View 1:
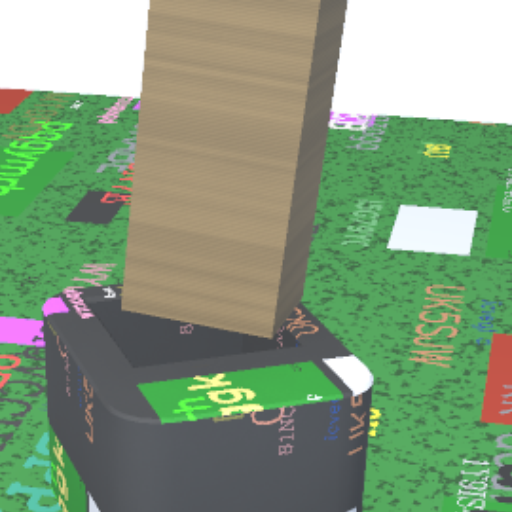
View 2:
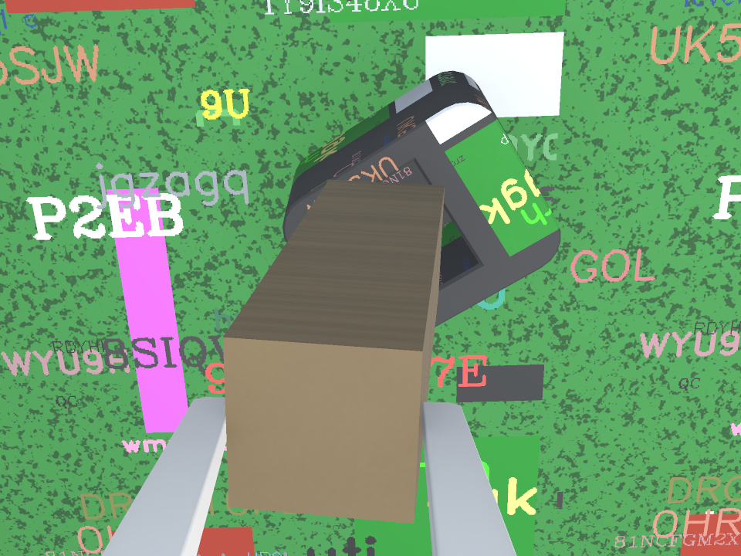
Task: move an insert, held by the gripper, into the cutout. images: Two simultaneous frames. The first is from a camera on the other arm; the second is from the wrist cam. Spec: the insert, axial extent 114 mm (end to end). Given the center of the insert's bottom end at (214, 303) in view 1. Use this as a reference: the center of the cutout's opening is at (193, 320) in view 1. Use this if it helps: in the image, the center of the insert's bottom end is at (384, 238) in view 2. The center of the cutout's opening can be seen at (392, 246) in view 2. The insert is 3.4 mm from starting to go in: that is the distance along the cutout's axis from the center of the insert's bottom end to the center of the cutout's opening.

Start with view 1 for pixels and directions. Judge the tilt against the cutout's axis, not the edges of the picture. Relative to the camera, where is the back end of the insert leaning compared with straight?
Away from the camera
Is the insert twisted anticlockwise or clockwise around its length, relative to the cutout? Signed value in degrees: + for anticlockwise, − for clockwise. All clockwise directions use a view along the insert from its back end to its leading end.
-34
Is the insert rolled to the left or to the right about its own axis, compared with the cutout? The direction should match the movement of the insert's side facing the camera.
left
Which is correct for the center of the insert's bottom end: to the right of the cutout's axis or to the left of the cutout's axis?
right
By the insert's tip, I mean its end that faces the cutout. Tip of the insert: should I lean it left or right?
Right.
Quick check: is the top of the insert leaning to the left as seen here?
No.
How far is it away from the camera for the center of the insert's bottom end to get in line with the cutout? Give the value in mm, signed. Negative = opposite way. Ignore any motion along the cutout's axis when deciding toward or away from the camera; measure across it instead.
-1.5
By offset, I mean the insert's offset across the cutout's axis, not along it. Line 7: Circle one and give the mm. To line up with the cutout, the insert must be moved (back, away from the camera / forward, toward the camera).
Forward, toward the camera, 1.5 mm
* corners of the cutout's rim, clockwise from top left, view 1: (88, 298), (244, 280), (305, 343), (136, 365)
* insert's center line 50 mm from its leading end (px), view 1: (244, 65)
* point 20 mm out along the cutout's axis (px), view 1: (194, 232)
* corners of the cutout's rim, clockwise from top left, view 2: (304, 229), (413, 162), (479, 264), (373, 325)
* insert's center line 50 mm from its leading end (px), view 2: (364, 299)
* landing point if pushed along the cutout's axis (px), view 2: (384, 233)
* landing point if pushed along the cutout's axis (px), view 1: (214, 318)
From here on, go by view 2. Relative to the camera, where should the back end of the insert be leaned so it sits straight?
Away from the camera
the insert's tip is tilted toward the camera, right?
no
